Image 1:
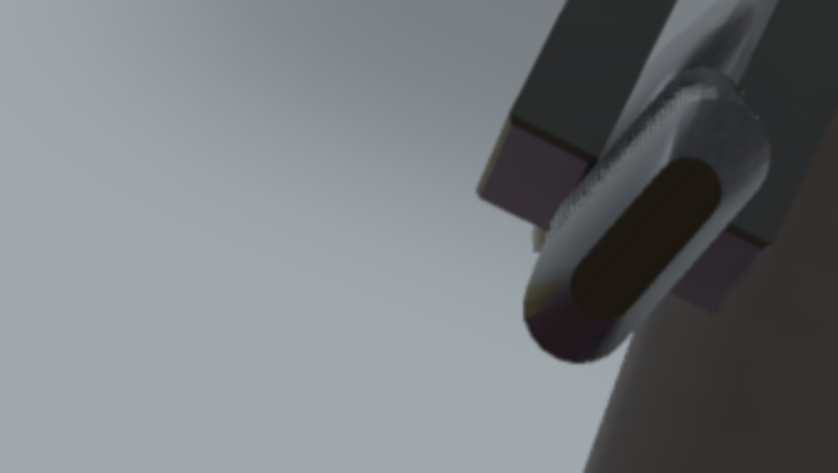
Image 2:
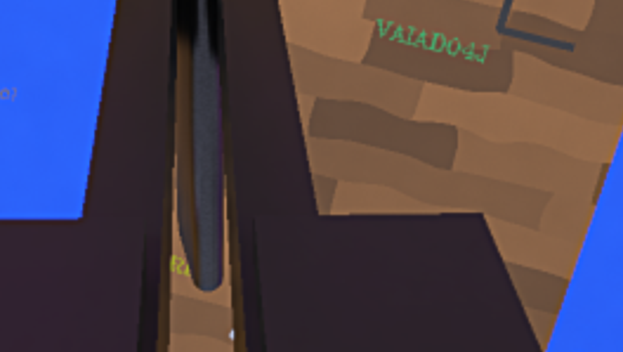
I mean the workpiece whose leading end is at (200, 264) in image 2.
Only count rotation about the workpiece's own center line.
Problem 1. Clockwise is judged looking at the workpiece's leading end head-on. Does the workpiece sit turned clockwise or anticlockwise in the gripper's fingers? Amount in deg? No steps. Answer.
Clockwise, 15°
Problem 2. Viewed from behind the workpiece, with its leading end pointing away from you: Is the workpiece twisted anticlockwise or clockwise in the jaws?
Anticlockwise
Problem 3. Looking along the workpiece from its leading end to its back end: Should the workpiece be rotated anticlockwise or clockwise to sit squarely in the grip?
Anticlockwise
